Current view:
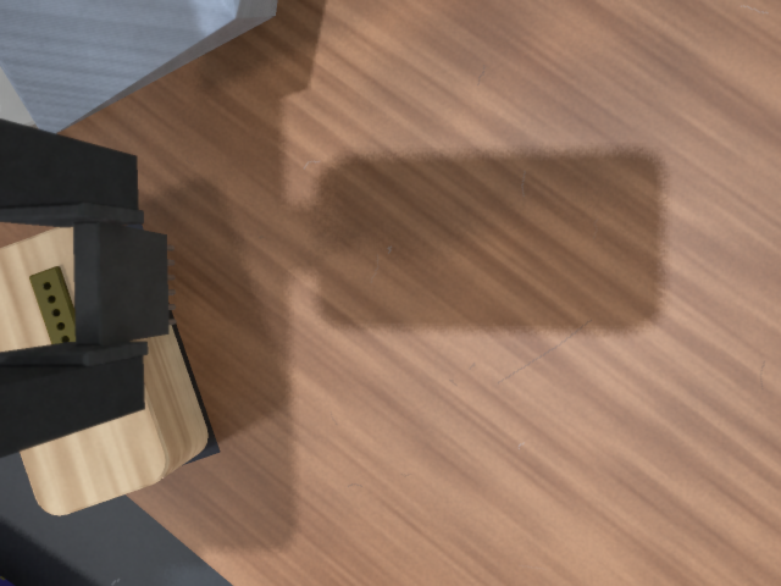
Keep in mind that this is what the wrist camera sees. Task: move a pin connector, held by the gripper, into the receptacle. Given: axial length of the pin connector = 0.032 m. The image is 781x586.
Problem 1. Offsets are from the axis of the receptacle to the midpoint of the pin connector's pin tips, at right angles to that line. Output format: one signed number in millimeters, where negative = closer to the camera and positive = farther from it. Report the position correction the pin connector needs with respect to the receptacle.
22.1
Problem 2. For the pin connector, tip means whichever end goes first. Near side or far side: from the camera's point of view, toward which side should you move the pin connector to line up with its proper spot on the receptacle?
Far side
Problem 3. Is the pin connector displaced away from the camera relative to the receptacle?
No
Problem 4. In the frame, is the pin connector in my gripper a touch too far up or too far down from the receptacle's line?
up
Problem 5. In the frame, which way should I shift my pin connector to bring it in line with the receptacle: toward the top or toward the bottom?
bottom
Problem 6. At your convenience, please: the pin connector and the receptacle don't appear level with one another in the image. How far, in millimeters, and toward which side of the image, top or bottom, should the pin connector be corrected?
Toward the bottom, 5.2 mm
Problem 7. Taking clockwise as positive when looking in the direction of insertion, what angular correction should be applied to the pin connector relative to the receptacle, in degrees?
-17.9°
